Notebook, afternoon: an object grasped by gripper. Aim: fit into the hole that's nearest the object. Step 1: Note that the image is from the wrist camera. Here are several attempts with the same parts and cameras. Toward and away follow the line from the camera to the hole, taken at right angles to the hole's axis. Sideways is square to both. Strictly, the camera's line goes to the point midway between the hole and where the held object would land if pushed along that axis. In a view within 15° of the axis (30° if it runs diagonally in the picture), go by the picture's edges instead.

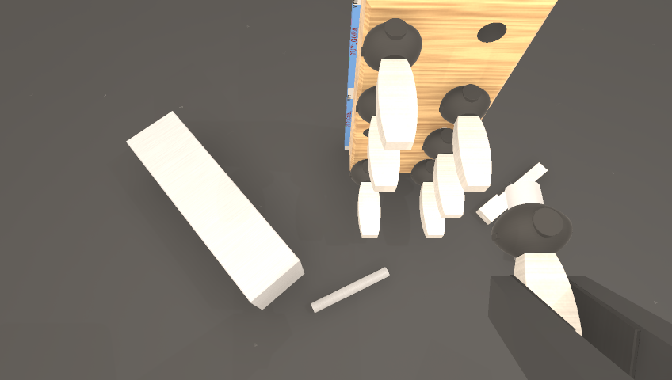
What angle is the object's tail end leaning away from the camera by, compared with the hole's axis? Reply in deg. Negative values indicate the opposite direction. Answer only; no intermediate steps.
0
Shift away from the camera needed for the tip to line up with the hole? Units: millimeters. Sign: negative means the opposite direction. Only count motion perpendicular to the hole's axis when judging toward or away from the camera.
0.0
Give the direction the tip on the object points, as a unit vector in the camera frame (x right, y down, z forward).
[0.00, -0.92, 0.39]
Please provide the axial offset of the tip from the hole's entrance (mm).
68.0 mm

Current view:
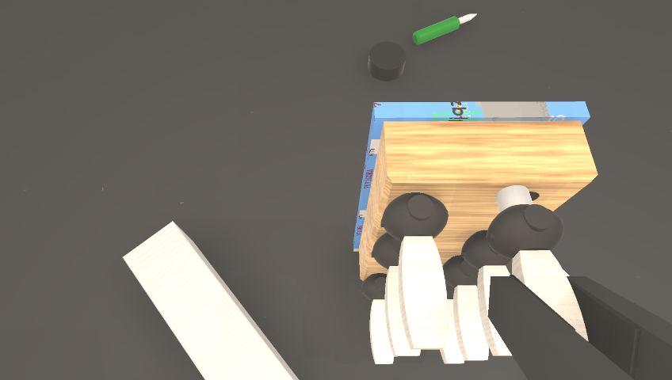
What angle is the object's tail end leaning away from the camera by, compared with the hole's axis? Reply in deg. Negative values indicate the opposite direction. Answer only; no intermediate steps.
-7
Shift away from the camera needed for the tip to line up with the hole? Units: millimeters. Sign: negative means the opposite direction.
8.6
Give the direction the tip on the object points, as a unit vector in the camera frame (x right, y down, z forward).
[-0.01, -0.83, 0.56]
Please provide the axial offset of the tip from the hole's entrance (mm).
0.9 mm

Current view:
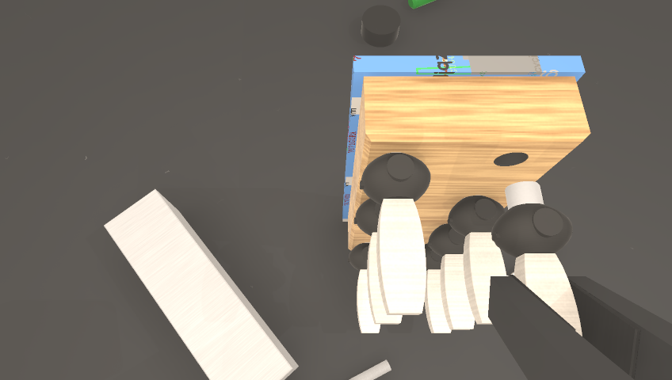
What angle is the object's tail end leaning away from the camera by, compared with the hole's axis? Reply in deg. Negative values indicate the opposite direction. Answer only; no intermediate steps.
0
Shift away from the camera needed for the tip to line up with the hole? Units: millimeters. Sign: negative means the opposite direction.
-1.0
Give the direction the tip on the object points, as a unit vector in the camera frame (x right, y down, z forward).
[0.00, -0.92, 0.39]
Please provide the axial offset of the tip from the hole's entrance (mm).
10.5 mm

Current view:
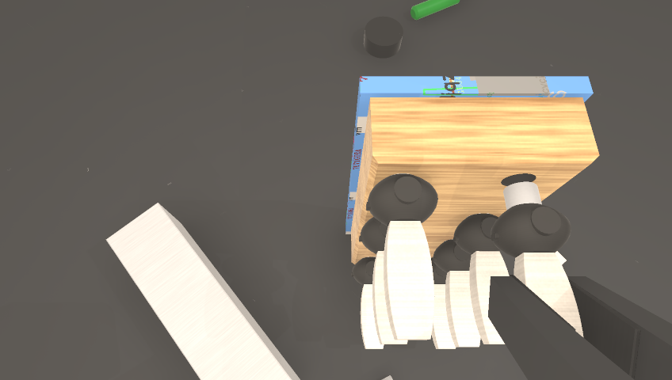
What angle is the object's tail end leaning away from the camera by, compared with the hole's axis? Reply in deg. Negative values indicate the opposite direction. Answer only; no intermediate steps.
-2
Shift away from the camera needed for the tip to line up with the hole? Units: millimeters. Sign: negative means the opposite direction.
0.0
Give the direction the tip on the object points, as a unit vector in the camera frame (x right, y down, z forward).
[0.00, -0.90, 0.43]
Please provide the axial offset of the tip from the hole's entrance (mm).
3.1 mm

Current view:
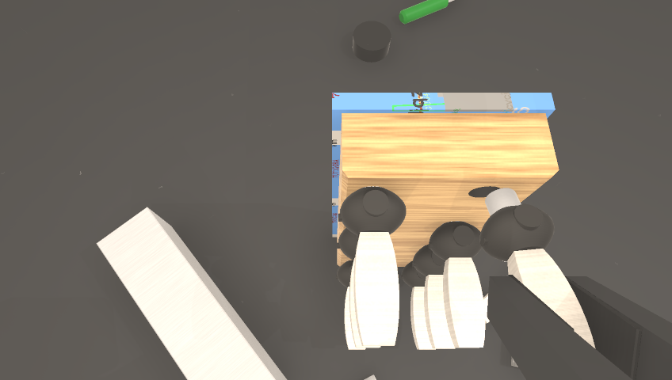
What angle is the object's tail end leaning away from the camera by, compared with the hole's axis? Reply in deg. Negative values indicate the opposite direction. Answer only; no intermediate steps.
-12
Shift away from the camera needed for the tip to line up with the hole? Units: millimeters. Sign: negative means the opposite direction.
-2.6
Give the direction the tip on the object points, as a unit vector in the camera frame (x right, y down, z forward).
[-0.09, -0.78, 0.62]
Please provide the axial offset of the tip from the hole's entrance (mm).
1.6 mm
